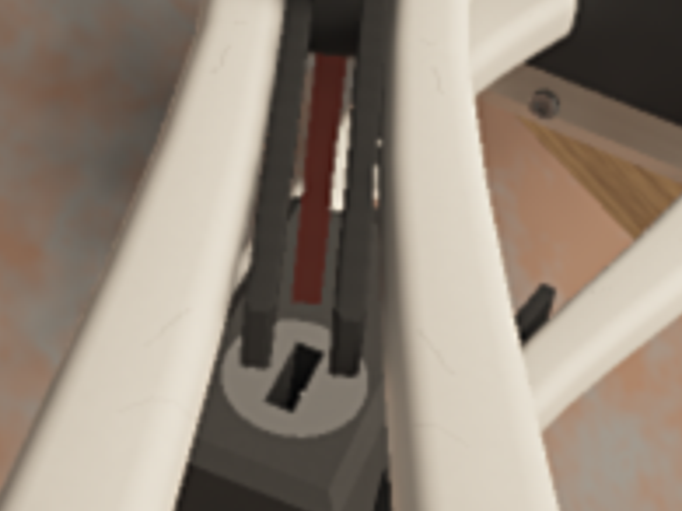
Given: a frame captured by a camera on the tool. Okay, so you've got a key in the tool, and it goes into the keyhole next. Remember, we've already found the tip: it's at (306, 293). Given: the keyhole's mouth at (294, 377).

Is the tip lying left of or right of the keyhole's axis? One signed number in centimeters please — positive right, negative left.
0.0
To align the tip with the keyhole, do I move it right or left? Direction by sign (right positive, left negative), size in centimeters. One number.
0.0
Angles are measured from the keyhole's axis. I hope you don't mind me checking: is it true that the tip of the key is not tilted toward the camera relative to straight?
Yes
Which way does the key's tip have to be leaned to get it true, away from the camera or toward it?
Toward
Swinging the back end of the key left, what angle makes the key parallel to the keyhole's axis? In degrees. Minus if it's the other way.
-2
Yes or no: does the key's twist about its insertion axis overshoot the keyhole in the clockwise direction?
No
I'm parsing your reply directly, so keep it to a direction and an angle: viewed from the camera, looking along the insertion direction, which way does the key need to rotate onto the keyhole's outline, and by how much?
clockwise 18°
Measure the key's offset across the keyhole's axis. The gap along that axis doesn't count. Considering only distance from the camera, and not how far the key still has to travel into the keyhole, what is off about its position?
It is too close to the camera
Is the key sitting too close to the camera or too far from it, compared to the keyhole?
Too close
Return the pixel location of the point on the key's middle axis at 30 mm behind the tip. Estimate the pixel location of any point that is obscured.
(333, 33)
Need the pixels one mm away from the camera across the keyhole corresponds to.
8.5
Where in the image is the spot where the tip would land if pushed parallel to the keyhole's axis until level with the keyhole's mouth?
(291, 395)
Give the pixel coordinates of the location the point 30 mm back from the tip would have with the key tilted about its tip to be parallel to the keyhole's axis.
(348, 23)
